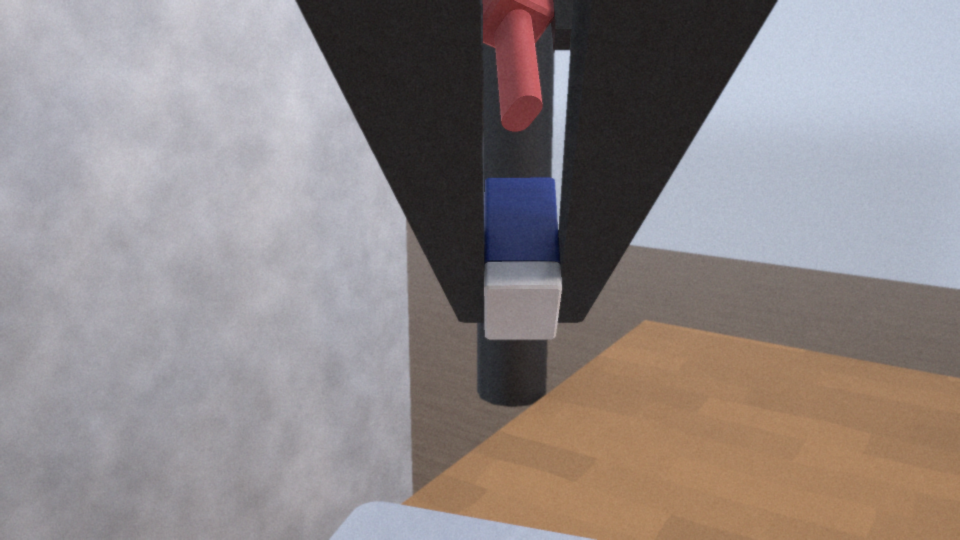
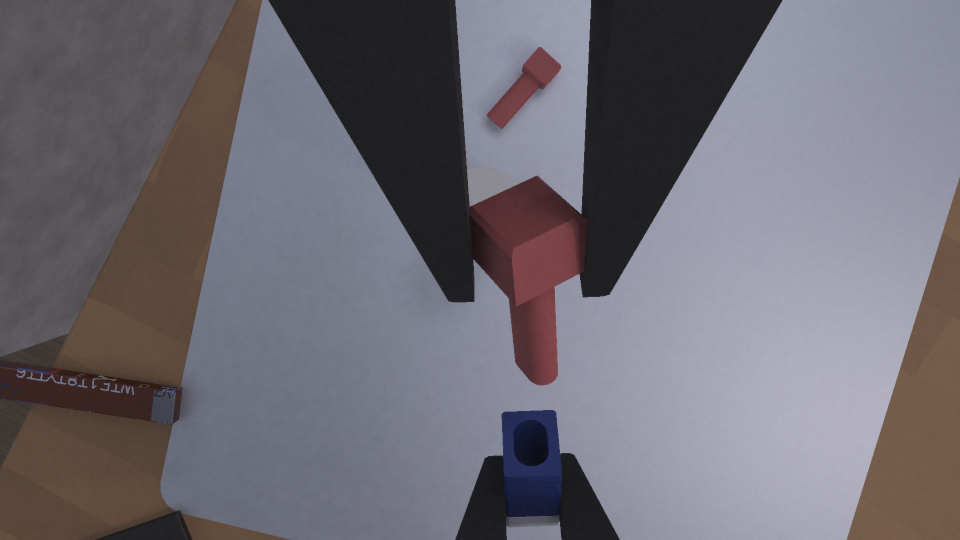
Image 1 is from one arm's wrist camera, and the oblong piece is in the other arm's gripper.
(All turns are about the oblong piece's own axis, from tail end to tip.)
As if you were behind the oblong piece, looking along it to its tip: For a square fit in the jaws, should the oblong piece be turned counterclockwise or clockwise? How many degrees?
30° clockwise
